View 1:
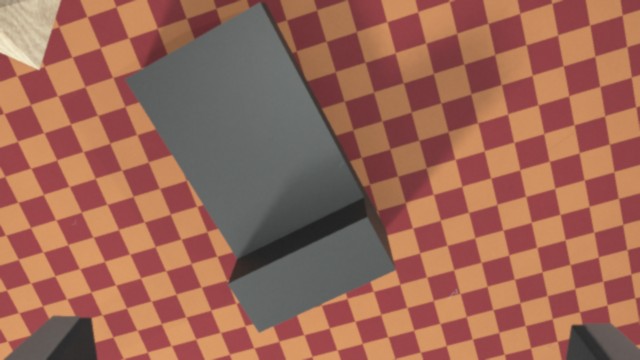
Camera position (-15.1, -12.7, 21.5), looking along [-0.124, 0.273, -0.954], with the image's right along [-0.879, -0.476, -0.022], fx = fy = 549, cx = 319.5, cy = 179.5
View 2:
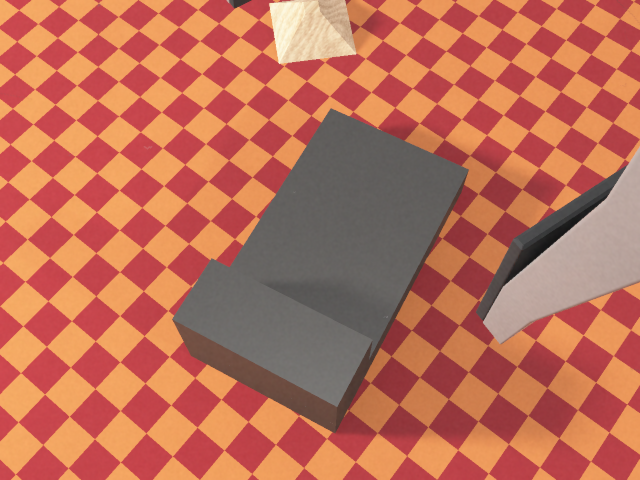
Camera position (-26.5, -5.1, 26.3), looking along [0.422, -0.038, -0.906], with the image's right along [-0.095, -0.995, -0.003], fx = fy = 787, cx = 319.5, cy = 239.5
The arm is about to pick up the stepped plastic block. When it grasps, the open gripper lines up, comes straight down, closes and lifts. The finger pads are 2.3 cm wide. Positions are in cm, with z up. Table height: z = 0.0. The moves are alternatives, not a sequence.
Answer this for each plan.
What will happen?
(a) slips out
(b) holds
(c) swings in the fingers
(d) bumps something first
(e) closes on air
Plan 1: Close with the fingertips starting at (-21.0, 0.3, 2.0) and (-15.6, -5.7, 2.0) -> b
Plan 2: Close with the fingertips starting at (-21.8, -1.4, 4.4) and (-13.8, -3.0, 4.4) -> e
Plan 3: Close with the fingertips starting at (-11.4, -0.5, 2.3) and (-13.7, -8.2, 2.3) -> e
